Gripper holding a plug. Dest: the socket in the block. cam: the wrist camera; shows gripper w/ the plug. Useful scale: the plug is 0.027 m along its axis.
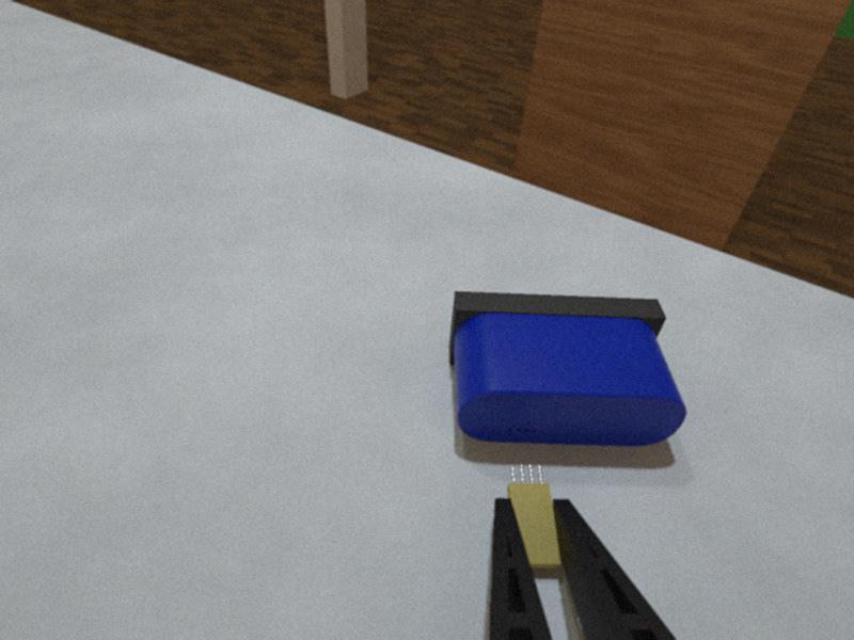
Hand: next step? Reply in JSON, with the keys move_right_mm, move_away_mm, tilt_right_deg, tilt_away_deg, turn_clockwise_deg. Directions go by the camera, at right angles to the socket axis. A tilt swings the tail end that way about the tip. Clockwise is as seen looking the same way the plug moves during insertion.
{"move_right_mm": 0.7, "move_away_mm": 0.2, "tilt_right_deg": 1, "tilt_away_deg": -9, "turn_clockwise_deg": 2}
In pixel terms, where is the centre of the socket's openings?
[522, 430]
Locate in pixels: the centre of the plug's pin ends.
[525, 465]
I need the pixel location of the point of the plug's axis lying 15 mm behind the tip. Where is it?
[531, 519]
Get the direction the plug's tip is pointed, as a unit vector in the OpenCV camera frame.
[0.00, -0.80, 0.60]
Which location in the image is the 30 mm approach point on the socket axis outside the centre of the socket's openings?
[537, 527]
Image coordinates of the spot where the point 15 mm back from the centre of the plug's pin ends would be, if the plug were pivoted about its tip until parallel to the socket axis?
[532, 516]
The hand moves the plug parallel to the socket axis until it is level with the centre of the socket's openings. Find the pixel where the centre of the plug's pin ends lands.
[520, 430]
